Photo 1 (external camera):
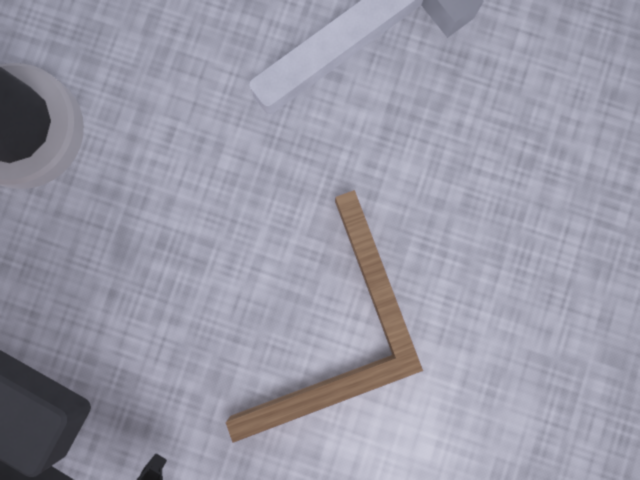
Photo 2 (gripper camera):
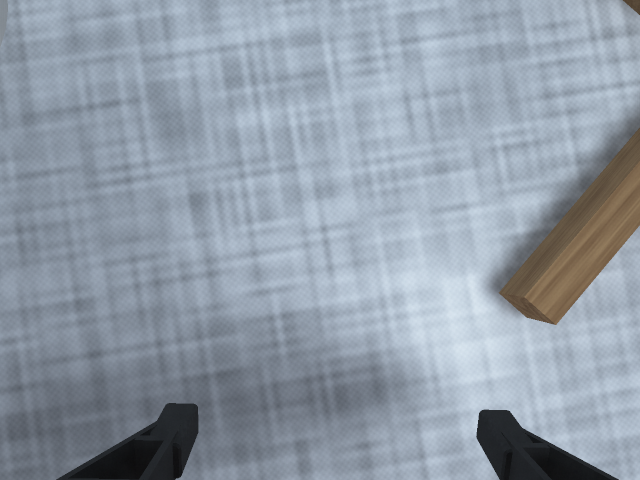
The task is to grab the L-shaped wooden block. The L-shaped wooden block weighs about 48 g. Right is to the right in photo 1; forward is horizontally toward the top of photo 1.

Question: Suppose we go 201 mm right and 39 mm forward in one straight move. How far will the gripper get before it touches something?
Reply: All the way
